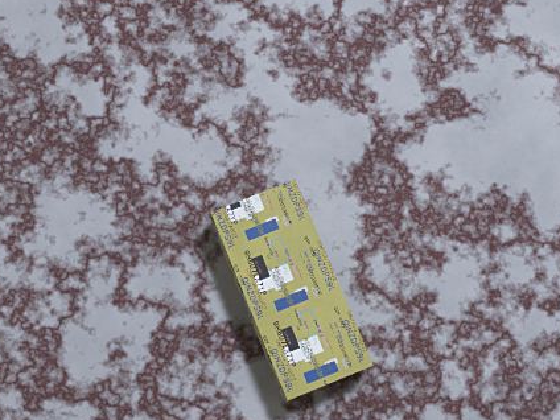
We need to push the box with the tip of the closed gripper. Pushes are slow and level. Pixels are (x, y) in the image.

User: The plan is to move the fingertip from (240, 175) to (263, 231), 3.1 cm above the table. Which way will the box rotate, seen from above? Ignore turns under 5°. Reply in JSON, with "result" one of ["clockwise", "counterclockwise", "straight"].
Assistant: {"result": "straight"}
